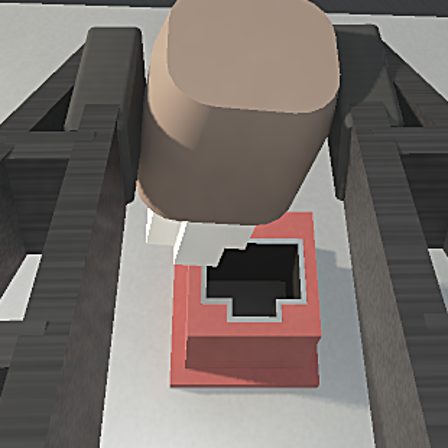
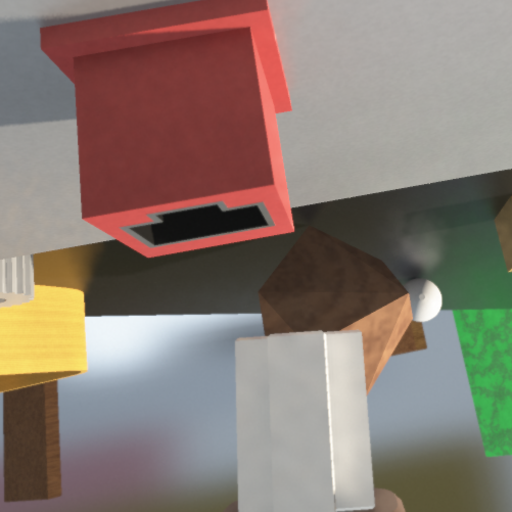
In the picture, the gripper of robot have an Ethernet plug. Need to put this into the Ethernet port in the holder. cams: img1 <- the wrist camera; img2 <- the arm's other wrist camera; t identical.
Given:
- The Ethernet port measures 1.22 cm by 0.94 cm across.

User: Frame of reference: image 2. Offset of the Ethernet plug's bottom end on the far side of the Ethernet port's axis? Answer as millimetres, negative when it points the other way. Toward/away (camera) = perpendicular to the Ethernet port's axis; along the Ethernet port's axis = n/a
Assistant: 0
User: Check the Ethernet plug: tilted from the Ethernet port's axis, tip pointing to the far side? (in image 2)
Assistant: no
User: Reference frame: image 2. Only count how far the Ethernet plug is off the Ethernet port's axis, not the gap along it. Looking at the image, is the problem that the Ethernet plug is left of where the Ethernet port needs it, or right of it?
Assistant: It's right of it.
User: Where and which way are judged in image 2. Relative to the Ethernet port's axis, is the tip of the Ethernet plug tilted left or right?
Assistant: right
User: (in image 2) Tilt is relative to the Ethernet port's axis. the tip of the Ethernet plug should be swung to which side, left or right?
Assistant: left
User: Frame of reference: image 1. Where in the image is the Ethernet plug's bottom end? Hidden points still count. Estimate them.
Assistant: [195, 220]
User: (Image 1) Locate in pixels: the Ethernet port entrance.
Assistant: [253, 270]
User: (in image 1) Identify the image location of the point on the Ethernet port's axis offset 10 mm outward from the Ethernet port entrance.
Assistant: [260, 241]
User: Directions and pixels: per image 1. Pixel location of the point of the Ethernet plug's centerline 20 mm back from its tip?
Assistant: [223, 138]
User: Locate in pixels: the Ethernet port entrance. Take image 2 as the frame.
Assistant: [202, 226]
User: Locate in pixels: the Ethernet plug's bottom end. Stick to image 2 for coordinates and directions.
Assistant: [301, 335]
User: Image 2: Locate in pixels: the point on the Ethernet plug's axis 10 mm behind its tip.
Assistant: [306, 445]
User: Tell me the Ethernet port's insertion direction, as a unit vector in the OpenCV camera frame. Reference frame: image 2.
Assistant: [-0.17, -0.95, 0.28]
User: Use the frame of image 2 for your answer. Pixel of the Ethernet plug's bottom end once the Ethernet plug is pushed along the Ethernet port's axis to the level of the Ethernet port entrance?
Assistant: [282, 216]
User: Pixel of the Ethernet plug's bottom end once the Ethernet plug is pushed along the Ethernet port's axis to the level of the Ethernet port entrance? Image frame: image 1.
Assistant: [193, 257]
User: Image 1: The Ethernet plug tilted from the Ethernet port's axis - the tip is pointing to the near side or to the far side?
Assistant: near side
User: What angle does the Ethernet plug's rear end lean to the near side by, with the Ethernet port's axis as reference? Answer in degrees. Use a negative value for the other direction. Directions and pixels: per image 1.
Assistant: -2
